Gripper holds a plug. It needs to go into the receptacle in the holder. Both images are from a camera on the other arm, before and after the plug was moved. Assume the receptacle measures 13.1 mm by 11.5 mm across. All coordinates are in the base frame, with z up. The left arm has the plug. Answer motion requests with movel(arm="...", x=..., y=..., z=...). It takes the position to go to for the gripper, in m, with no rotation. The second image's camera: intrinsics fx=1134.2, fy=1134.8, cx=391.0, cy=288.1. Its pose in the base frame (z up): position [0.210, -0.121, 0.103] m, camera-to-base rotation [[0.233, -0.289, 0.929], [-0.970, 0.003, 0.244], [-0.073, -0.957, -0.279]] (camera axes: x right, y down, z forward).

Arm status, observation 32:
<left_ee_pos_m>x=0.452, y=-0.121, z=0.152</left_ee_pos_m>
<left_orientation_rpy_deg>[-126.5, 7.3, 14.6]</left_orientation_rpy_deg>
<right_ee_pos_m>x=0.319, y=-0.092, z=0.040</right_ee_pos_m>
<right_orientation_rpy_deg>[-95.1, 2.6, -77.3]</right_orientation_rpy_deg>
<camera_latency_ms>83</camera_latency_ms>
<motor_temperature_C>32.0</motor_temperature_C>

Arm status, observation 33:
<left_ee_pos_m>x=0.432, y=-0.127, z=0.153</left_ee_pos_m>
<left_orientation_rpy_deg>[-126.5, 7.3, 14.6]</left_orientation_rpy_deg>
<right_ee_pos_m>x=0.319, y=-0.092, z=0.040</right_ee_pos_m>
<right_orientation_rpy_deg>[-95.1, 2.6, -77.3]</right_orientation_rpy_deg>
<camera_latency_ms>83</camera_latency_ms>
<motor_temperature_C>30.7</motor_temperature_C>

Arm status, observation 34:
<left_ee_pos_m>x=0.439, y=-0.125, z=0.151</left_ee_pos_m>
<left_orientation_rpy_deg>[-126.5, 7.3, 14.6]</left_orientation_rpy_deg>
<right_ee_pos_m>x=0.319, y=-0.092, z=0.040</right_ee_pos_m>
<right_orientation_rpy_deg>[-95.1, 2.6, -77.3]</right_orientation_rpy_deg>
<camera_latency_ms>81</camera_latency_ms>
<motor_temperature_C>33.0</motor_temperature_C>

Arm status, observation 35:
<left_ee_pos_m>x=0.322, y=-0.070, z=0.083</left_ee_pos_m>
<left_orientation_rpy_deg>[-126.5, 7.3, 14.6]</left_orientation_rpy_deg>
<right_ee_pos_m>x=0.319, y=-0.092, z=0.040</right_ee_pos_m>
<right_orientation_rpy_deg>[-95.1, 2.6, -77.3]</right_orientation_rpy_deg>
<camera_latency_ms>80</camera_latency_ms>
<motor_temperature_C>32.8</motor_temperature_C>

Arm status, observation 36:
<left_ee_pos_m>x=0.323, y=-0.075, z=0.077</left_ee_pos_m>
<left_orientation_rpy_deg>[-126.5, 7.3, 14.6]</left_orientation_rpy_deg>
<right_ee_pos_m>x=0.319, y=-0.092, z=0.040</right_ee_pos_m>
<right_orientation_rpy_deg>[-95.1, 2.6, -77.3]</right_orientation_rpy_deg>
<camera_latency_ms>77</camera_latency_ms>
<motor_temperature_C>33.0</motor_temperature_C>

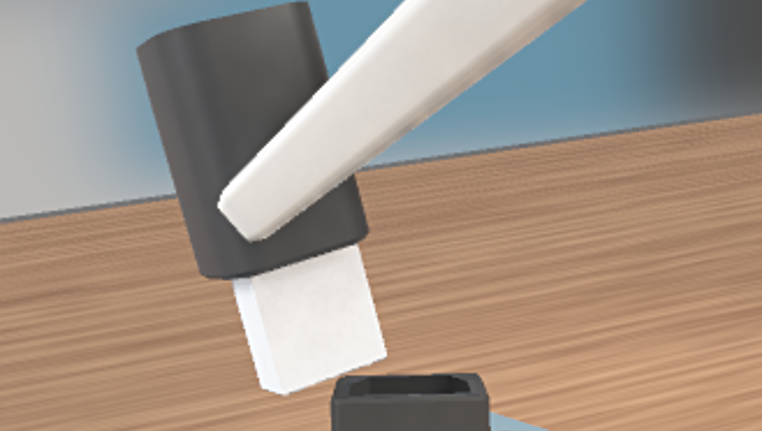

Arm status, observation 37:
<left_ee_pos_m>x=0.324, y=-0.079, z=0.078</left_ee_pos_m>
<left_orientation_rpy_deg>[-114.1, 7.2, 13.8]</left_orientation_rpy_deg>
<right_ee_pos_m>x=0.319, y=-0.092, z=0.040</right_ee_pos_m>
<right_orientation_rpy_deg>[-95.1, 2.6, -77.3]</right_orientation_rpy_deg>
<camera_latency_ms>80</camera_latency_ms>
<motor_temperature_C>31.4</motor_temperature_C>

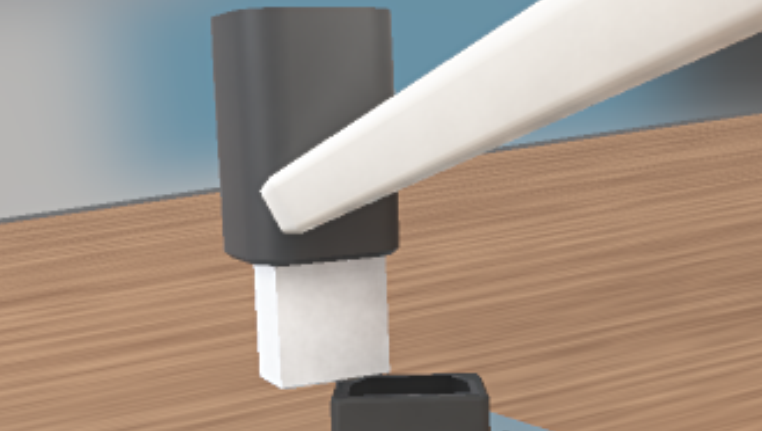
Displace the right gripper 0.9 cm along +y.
movel(arm="right", x=0.319, y=-0.083, z=0.040)
